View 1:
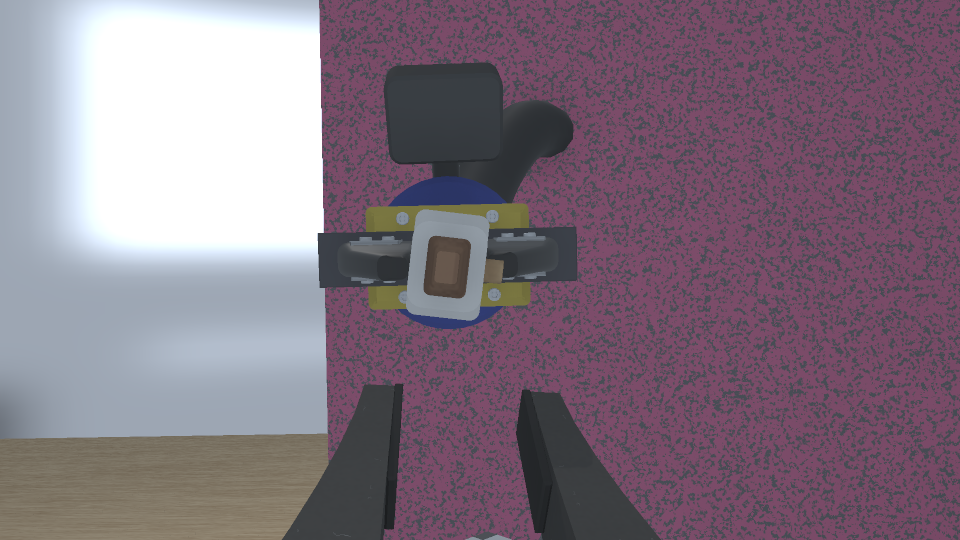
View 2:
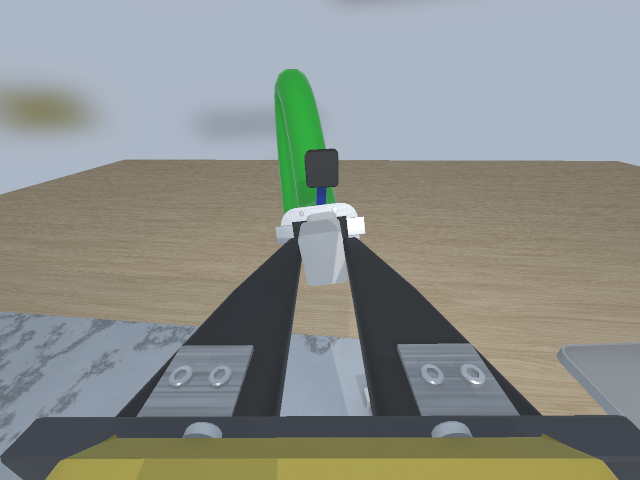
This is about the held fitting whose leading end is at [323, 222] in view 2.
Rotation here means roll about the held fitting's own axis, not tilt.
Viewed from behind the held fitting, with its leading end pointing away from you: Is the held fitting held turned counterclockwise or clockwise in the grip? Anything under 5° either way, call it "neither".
counterclockwise

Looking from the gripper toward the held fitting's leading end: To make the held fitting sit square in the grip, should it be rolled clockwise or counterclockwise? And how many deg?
clockwise, 8°

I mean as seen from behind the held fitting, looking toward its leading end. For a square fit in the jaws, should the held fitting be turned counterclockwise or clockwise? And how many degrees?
clockwise, 8°
